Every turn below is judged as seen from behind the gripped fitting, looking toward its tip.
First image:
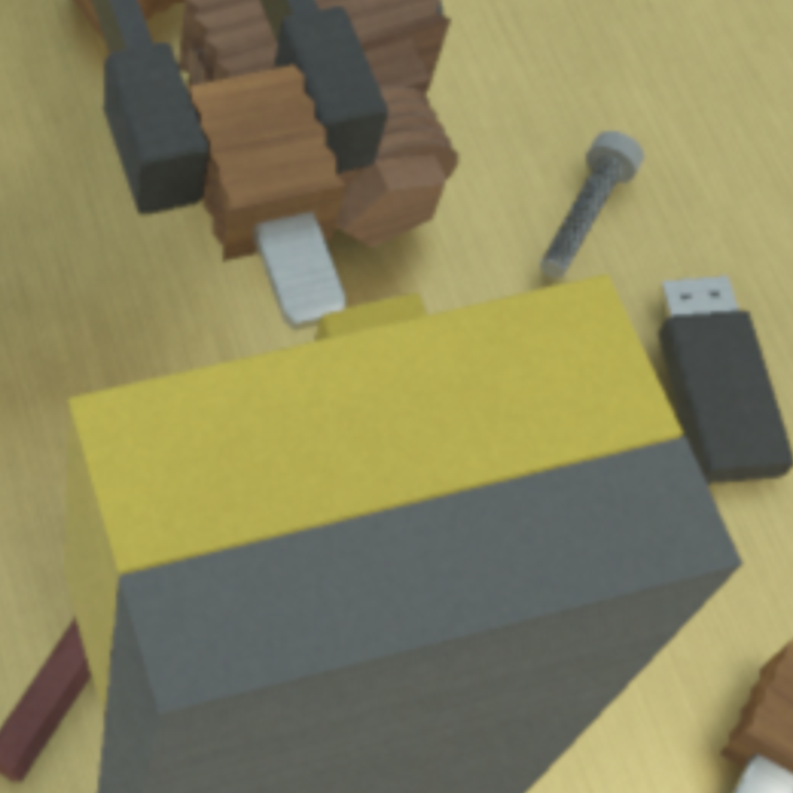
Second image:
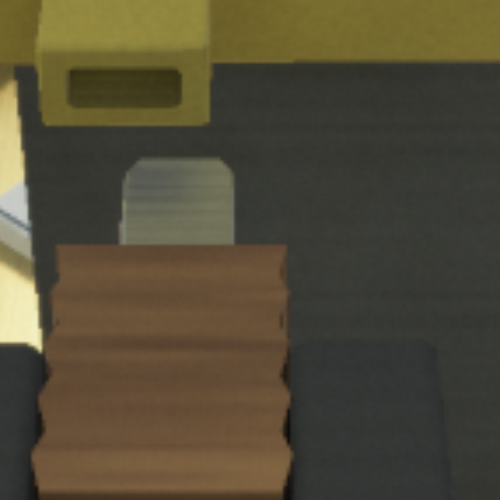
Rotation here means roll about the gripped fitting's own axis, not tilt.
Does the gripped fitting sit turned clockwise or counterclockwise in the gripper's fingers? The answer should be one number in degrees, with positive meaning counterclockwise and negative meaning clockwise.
0.0
